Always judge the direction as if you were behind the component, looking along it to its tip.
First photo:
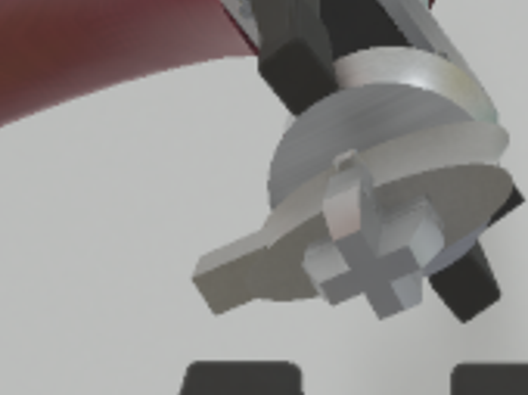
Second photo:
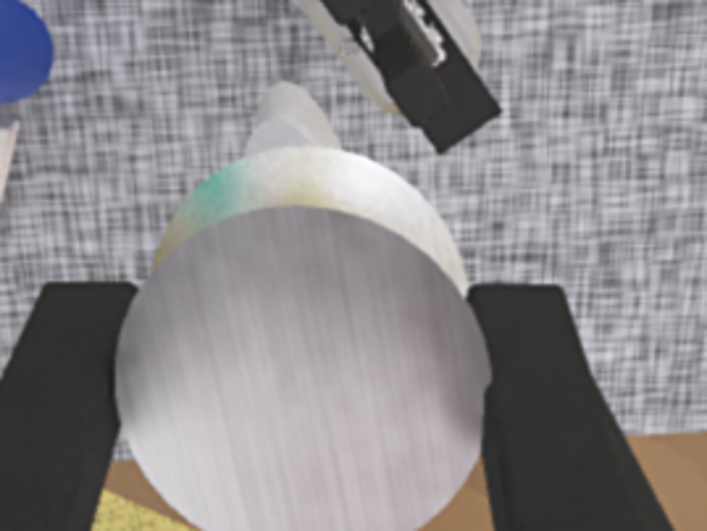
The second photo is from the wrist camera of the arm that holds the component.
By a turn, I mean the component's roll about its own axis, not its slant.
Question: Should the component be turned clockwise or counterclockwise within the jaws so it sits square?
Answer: clockwise
